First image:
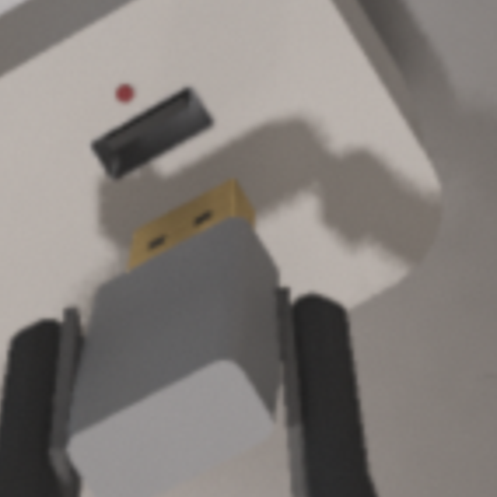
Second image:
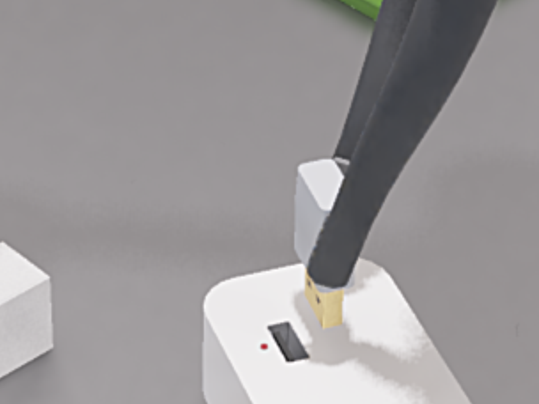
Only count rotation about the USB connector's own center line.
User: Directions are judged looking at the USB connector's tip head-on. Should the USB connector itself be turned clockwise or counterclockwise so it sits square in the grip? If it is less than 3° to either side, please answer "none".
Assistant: counterclockwise
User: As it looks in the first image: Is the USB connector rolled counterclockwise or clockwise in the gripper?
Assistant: counterclockwise
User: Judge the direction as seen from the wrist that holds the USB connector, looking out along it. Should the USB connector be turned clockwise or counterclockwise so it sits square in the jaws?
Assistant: clockwise
